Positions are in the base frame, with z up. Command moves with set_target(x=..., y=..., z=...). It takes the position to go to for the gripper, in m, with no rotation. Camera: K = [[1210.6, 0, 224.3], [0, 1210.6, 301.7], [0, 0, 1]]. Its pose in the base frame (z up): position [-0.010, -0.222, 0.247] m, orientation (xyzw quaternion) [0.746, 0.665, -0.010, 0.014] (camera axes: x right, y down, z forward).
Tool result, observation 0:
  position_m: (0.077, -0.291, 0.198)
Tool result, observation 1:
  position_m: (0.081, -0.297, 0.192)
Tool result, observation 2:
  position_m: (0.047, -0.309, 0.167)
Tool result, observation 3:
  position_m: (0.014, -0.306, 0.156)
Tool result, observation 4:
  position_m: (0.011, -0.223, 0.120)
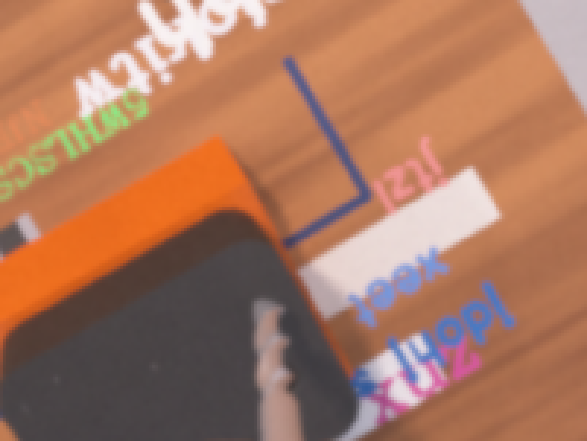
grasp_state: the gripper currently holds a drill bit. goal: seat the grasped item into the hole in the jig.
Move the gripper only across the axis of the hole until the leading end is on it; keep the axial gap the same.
set_target(x=0.022, y=-0.223, z=0.116)
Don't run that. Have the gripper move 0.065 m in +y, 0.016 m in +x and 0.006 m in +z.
set_target(x=0.027, y=-0.158, z=0.126)
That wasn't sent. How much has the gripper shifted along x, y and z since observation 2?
(-0.036, 0.086, -0.047)
